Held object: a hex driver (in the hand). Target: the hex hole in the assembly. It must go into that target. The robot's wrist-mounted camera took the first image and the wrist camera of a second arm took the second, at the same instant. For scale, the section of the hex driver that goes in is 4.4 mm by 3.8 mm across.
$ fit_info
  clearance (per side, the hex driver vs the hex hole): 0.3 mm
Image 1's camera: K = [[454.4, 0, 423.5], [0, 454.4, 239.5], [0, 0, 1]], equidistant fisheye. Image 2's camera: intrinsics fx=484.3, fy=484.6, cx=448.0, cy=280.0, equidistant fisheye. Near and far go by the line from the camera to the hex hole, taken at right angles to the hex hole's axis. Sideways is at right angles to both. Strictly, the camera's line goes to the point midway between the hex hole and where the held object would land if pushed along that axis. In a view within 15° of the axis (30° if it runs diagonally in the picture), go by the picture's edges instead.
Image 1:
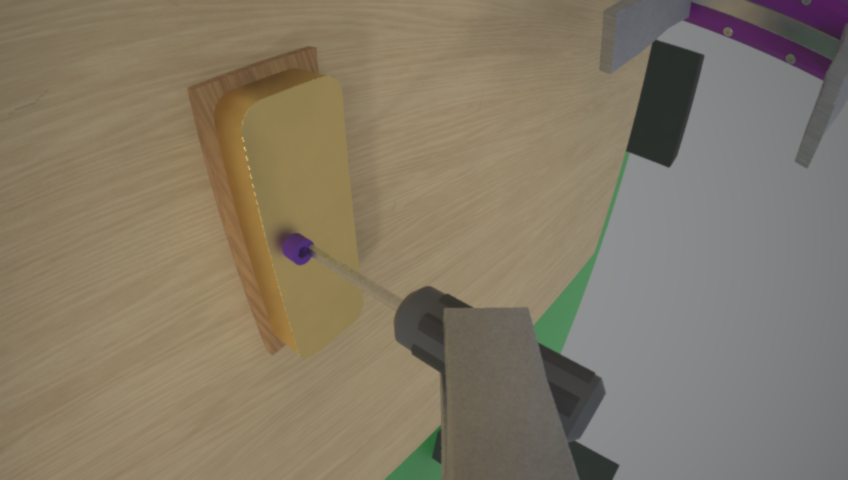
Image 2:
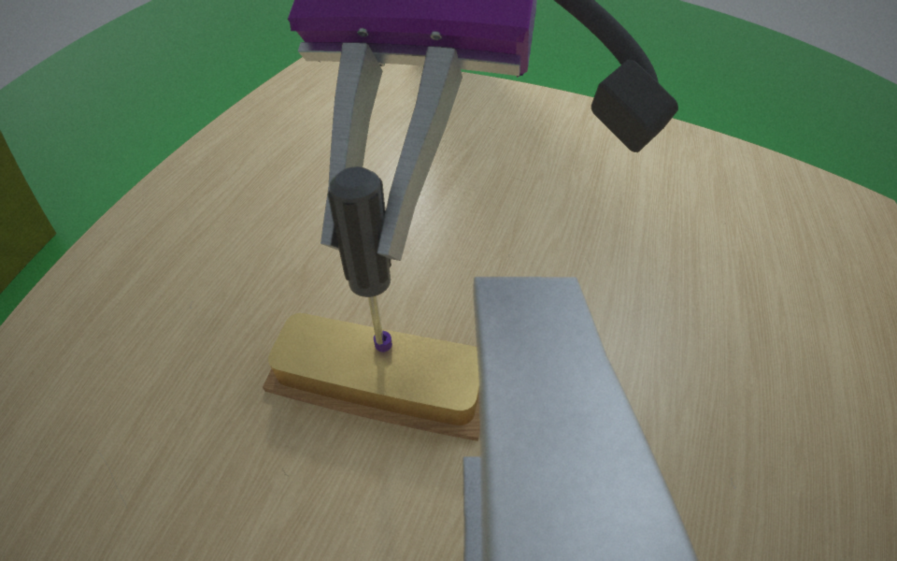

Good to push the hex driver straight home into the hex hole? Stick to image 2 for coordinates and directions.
No. Move the hex driver 1.4 mm right and 2.4 mm away from the camera. Then slide it straight in.
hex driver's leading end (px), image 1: (310, 249)
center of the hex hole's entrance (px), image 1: (304, 252)
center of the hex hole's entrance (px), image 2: (382, 338)
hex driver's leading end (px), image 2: (380, 341)
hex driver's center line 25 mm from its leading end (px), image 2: (375, 313)
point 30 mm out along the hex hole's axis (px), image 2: (376, 302)
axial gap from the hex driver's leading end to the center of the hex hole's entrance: 0.2 mm
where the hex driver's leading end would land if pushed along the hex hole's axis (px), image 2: (380, 341)
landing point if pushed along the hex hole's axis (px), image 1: (309, 249)
